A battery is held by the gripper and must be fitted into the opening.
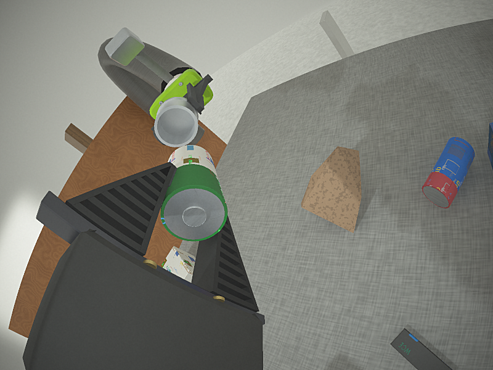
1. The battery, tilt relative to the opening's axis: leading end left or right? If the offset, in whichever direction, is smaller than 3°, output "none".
none
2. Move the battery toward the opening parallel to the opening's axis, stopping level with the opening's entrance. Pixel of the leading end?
(189, 141)
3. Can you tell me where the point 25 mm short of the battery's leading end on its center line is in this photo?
(191, 182)
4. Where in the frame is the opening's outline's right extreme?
(195, 127)
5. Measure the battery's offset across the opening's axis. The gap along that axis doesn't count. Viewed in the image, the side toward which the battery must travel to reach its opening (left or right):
Left
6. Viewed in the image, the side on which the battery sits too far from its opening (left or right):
Right
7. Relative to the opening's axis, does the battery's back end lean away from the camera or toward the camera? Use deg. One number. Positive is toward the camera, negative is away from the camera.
5
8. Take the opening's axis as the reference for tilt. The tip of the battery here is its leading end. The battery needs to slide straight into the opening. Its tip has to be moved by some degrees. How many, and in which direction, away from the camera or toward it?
5 degrees, toward the camera.
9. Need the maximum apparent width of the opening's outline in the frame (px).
38
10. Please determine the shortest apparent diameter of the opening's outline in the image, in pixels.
36
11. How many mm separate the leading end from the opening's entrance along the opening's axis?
Can't tell exactly at this size: probably 38 to 60 mm. A closer look would settle it.
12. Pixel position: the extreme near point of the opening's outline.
(177, 108)
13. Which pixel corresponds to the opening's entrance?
(176, 126)
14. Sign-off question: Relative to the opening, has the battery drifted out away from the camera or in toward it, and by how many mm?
Out away from the camera, 13.3 mm
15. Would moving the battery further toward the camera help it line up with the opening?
Yes
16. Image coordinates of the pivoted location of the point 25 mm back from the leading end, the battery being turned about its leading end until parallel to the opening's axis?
(191, 185)
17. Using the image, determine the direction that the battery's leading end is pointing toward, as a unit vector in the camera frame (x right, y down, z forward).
[-0.24, -0.45, 0.86]
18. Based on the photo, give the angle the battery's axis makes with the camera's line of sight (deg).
23
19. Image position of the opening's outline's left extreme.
(157, 126)
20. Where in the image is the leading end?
(190, 166)
